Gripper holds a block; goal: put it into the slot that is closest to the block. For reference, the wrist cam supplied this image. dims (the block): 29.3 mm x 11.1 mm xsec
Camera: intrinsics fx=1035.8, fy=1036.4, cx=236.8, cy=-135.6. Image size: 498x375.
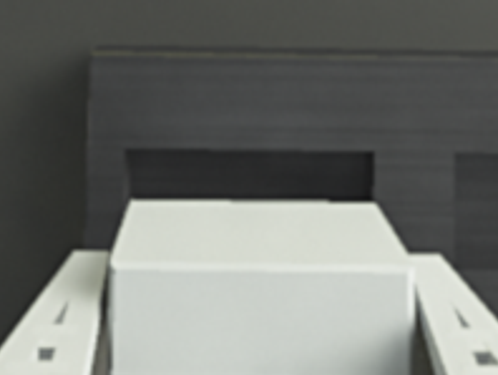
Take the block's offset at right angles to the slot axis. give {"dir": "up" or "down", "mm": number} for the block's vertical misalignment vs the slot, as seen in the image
{"dir": "down", "mm": 1}
